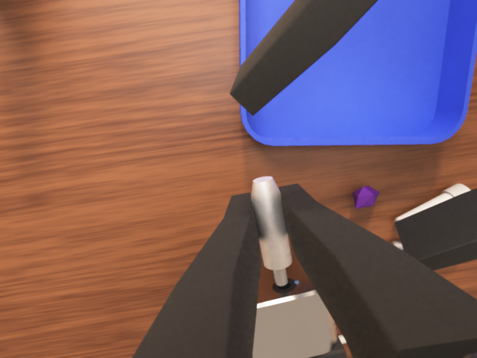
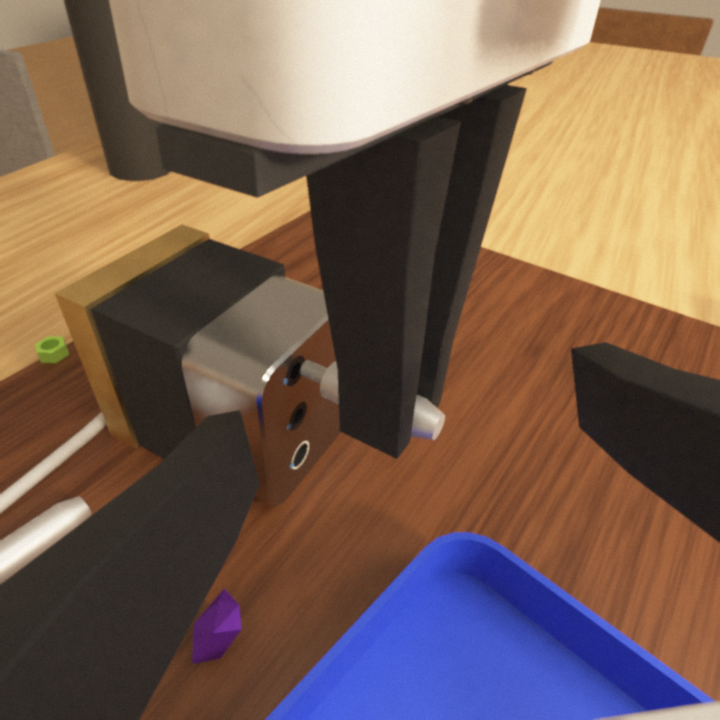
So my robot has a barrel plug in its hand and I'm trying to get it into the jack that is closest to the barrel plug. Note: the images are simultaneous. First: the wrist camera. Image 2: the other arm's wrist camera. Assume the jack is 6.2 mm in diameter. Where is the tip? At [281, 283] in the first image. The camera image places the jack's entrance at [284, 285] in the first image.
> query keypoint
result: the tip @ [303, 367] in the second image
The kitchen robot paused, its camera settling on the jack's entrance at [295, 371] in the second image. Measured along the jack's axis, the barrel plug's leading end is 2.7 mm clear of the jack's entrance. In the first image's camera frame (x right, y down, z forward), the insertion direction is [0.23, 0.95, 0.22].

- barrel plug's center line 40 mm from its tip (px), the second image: [411, 414]
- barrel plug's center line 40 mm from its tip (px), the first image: [266, 200]
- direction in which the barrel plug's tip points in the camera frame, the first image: [0.19, 0.95, 0.24]
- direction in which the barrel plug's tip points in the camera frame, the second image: [-0.85, -0.35, 0.40]

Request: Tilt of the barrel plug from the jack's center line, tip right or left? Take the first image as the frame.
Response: left
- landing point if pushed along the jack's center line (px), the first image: [283, 288]
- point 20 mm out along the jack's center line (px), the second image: [347, 393]
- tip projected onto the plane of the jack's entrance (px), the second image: [296, 364]

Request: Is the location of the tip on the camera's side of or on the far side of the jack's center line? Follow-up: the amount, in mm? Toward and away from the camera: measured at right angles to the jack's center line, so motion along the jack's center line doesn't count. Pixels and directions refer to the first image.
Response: camera's side, 2.3 mm
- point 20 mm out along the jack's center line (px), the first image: [275, 246]
